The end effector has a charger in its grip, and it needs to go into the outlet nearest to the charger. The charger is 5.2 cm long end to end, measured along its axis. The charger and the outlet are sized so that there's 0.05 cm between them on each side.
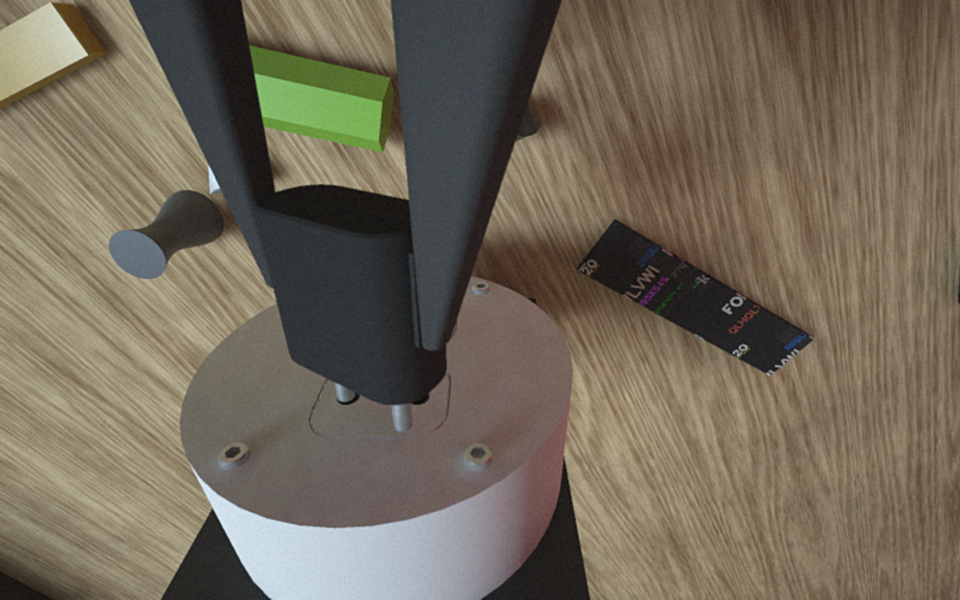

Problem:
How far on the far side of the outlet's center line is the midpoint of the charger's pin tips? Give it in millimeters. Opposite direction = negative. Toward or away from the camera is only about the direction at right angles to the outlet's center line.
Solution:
-9
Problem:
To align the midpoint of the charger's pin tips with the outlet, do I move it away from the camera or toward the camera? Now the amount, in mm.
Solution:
9 mm away
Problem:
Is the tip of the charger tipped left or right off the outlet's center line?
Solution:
left
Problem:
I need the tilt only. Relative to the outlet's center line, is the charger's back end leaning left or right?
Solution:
right
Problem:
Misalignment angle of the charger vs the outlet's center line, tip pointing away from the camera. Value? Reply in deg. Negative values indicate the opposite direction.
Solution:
-1
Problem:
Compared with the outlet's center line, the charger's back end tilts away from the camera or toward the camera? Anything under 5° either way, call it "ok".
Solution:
ok
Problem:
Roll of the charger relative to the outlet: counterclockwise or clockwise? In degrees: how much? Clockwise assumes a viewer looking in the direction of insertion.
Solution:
31° clockwise
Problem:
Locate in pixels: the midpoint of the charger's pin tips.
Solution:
(373, 411)
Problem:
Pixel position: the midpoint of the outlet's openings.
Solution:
(383, 396)
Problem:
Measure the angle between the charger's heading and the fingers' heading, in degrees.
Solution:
0
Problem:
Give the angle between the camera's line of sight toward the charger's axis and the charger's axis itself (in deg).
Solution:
48
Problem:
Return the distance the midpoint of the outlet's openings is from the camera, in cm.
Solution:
12.7 cm
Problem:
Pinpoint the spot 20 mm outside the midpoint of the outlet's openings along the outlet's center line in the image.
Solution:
(372, 336)
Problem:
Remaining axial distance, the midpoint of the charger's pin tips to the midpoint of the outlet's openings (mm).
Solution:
4 mm
